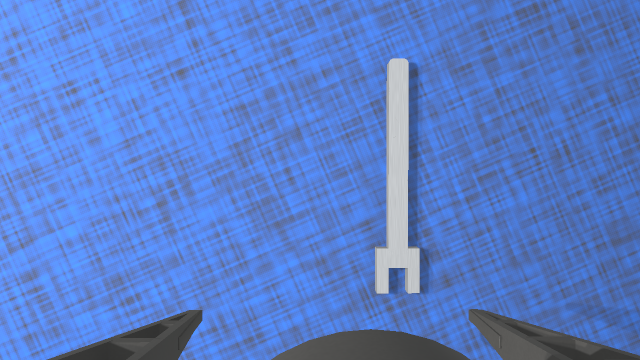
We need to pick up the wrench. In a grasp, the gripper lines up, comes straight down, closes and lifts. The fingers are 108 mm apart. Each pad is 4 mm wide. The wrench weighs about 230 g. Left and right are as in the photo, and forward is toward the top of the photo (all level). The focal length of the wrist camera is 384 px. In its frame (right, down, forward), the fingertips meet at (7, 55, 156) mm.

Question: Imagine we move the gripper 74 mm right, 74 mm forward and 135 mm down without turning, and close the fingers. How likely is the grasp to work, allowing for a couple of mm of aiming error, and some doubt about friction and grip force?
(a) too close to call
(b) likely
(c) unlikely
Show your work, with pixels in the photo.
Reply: Open fingertips: (351, 151) and (493, 151)
Their height above the table: 21 mm
Way in: clear.
Between the pads: nothing. They close 12 mm short of it.
Answer: c
